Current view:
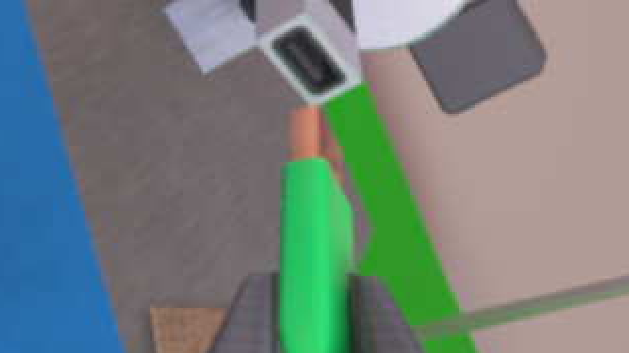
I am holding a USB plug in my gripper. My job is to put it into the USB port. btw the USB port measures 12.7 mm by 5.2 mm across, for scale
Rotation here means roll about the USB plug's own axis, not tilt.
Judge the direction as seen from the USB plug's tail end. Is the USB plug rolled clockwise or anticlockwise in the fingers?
anticlockwise
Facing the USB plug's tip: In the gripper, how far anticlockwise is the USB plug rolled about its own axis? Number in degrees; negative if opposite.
-21
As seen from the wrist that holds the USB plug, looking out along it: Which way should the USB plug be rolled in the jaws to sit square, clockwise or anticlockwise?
clockwise
